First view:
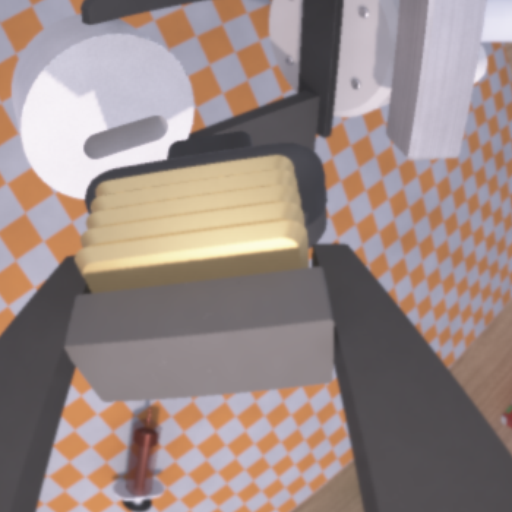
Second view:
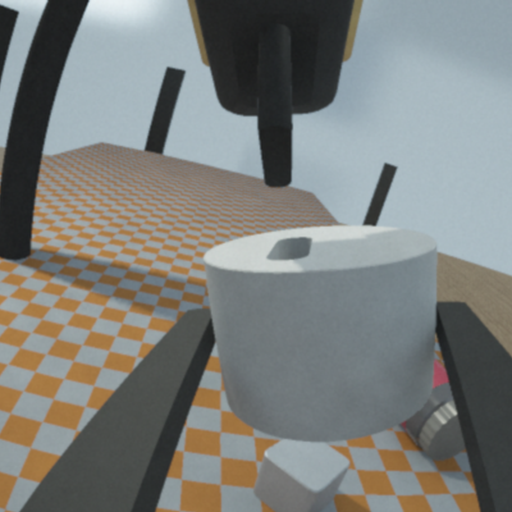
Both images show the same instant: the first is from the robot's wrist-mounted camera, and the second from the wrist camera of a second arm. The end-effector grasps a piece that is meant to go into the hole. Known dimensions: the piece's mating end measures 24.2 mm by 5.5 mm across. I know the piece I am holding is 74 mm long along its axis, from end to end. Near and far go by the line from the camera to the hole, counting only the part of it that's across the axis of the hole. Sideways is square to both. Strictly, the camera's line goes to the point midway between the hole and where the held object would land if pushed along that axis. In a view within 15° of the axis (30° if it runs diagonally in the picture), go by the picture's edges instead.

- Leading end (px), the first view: [210, 143]
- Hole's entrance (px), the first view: [126, 137]
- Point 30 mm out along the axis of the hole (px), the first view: [160, 183]
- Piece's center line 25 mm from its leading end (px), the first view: [208, 196]
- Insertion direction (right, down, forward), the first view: [-0.46, -0.60, 0.66]
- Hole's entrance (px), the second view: [291, 247]
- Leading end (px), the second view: [276, 161]
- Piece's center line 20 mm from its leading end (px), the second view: [275, 73]
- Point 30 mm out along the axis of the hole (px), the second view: [282, 113]
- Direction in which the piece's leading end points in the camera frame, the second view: [0.08, 0.99, -0.14]
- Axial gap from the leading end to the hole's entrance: 19 mm
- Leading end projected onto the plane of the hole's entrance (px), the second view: [284, 267]
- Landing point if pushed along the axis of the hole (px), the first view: [184, 118]
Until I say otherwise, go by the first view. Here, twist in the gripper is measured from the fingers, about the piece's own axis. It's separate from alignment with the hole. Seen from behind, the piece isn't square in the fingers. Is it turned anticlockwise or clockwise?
anticlockwise
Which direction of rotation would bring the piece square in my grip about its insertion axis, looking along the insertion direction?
Clockwise
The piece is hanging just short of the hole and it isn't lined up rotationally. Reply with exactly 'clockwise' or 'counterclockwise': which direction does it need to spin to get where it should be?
clockwise
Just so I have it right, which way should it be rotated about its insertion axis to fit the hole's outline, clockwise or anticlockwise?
Clockwise
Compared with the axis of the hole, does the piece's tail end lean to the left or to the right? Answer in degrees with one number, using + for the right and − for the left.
-24
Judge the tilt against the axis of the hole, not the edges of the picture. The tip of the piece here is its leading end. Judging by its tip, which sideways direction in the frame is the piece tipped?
Right
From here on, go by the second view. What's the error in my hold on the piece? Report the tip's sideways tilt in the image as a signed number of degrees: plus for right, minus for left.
-2°
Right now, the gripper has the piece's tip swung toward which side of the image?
Left
